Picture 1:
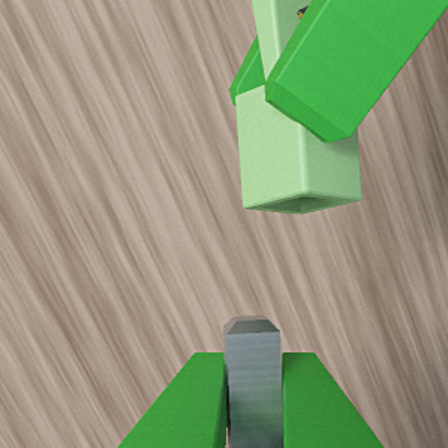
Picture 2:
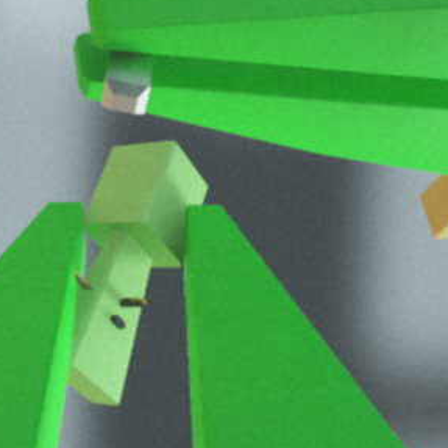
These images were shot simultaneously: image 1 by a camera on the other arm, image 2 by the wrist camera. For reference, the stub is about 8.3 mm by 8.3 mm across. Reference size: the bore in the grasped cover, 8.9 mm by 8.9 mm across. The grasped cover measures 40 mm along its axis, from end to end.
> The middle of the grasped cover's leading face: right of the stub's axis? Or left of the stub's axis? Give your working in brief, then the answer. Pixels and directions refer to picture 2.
Leading end at (160, 166), stub at (123, 103)
Gap along the axis ≈ 17.3 mm
Pushed straight on, it lands at (170, 86)
Its miss has a component of 43.5 px right
Scale that way ≈ 5.49 px/mm
Offset = 43.5 / 5.49 = 7.9 mm
So: Right

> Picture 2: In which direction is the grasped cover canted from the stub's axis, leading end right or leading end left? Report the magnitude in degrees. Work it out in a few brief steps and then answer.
Leading end at (160, 166)
30 mm back along its center line: (102, 323)
If it were straight, that would be at (140, 331)
The difference has a component of 38.5 px left
At about 6.6 px/mm, that's 38.5 / 6.6 = 5.8 mm
Its rear end leans asin(5.8 / 30) = 11° that way, so its leading end points right
So: 11° right

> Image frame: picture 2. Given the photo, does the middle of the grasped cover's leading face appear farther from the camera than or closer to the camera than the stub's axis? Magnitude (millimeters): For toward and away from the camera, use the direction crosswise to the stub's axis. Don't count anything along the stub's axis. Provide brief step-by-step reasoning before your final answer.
Picture 2: leading end at (160, 166), stub at (123, 103)
Picture 1: leading end at (302, 204), stub at (250, 317)
Let g be the gap along the axis, d the offset away from picture 2's camera, and s the offset to the right in picture 2
s ≈ 7.9 mm
In picture 2 it looks 9.3 mm out along the axis: 0.8 g + 0.61 d - 0.02 s = 9.3
In picture 1 it looks 8.1 mm across the axis (right is positive): -0.99 d + 0.15 s = 8.1
Solving: g = 17.1 mm, d = -7.0 mm
So: 7.0 mm closer

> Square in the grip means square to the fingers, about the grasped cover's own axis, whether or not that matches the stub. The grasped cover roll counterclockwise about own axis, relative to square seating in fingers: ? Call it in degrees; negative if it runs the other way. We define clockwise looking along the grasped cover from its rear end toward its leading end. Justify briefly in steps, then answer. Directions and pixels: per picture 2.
Across its leading end, its midline runs from (129, 169) to (192, 163)
Square in the fingers, that would run from (124, 157) to (197, 176)
So it's rolled about 31° counterclockwise
So: 31
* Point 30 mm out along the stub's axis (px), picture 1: (243, 118)
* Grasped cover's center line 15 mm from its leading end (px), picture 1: (295, 100)
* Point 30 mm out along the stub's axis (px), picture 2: (102, 245)
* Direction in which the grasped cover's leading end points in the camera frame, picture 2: [0.29, -0.82, 0.49]
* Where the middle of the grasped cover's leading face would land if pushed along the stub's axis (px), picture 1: (305, 322)
